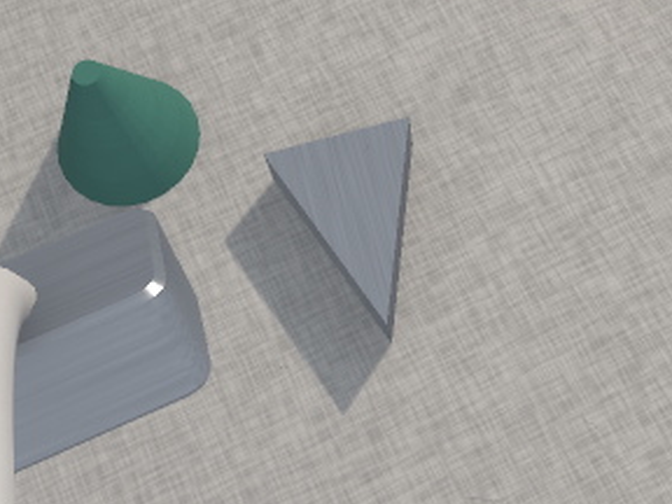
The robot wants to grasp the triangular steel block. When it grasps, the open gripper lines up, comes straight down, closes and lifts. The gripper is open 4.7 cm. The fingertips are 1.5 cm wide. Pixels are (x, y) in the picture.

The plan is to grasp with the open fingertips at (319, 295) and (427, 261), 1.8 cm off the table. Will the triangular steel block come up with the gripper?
No
